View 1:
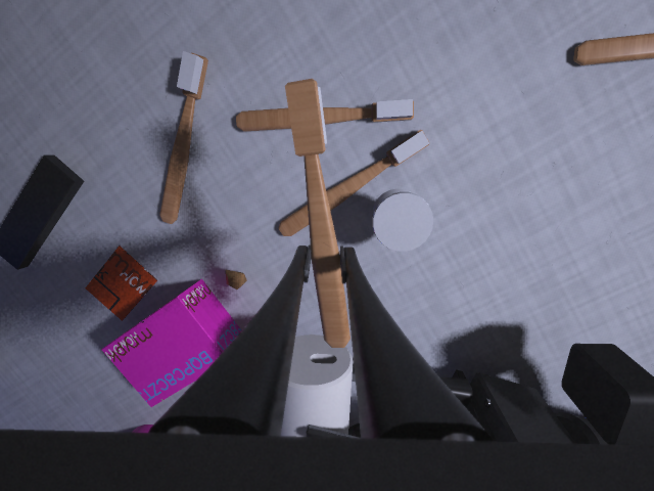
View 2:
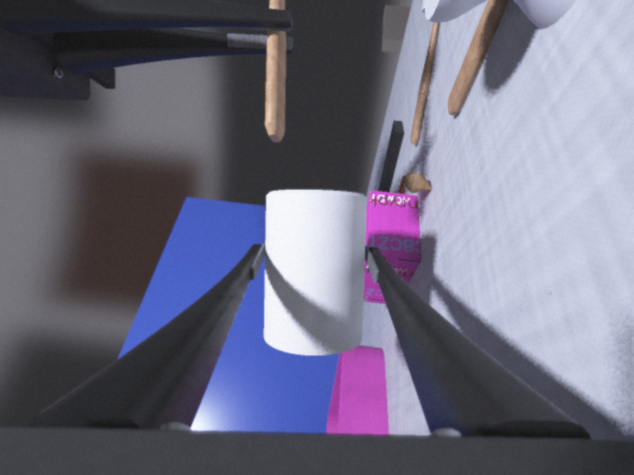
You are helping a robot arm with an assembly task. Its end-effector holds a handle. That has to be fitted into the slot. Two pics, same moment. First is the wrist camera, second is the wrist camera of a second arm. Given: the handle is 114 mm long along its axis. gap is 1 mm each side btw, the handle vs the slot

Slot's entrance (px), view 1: (323, 358)
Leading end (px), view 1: (338, 345)
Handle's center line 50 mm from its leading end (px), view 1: (324, 247)
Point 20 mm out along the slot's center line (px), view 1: (324, 326)
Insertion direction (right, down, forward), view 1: [-0.03, 0.94, 0.33]
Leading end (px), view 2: (274, 138)
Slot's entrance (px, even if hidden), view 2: (315, 193)
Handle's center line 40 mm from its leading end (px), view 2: (276, 47)
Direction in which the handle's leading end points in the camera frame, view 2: [-0.01, 0.99, -0.10]
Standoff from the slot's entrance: 21.2 mm
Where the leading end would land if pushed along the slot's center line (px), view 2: (273, 190)
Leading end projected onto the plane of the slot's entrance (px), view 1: (336, 381)

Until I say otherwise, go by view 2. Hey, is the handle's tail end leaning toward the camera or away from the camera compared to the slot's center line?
Away

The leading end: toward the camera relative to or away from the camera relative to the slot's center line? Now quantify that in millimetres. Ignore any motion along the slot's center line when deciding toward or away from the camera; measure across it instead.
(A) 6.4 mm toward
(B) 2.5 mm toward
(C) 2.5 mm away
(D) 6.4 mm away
A

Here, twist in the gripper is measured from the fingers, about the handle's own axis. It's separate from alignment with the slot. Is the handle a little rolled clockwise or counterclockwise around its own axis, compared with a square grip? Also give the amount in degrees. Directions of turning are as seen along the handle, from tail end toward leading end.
Clockwise, 12°

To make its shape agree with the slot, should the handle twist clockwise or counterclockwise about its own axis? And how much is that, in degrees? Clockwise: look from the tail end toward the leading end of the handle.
Counterclockwise, 9°

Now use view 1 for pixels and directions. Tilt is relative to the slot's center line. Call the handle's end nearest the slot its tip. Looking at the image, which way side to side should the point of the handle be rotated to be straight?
Left

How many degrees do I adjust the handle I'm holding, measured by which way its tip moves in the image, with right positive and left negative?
-9°
